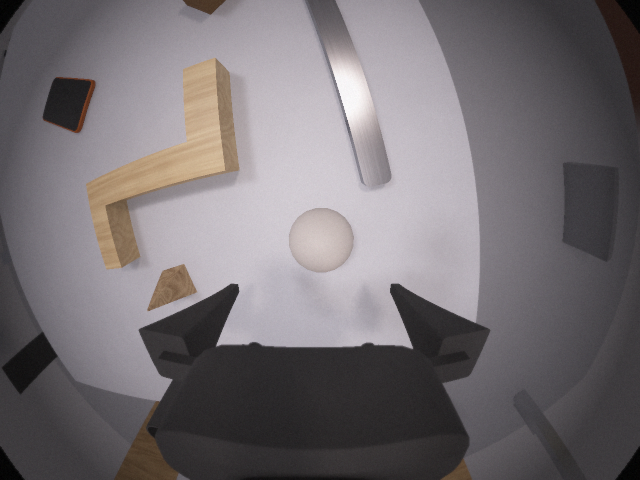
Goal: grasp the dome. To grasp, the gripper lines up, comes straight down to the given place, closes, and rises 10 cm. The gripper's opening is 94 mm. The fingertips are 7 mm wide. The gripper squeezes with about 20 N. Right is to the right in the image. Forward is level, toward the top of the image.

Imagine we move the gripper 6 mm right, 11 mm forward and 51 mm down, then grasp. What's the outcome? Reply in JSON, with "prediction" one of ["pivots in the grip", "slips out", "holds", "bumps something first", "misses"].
{"prediction": "slips out"}

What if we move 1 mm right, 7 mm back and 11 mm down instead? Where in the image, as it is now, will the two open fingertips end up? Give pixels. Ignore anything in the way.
[246, 289] and [386, 288]

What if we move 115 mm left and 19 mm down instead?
[128, 268] and [219, 274]

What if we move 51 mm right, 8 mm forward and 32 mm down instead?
[319, 258] and [439, 256]

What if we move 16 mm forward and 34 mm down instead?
[250, 247] and [379, 246]

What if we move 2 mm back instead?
[239, 290] and [390, 289]

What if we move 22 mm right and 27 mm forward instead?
[269, 246] and [428, 245]

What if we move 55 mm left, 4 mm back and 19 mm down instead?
[181, 277] and [302, 281]

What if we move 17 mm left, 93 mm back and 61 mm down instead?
[254, 338] and [345, 340]
